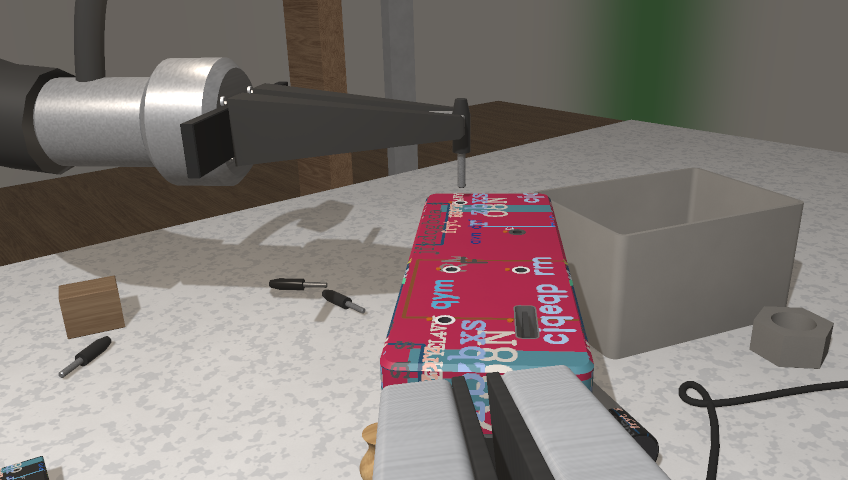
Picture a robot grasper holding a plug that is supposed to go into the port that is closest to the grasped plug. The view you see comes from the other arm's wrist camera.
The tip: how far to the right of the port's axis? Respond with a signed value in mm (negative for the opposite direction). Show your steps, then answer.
Tip at (461, 187), port at (460, 202)
Gap along the axis ≈ 6.5 mm
Pushed straight in, it lands at (461, 199)
Its miss has a component of 1.3 px right
Scale that way ≈ 2.02 px/mm
Offset = 1.3 / 2.02 = 0.6 mm
So: 0.6
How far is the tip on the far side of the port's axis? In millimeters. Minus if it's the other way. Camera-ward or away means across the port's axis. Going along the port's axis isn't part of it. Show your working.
Tip at (461, 187), port at (460, 202)
Gap along the axis ≈ 6.5 mm
Pushed straight in, it lands at (461, 199)
Its miss has a component of 2.7 px to the far side
Scale that way ≈ 0.6 px/mm
Offset = 2.7 / 0.6 = 4.5 mm
So: 4.5
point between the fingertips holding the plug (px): (465, 123)
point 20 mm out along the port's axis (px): (460, 163)
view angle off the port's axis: 72°
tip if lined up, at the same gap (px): (460, 189)
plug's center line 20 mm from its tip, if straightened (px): (461, 147)
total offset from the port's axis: 4.5 mm
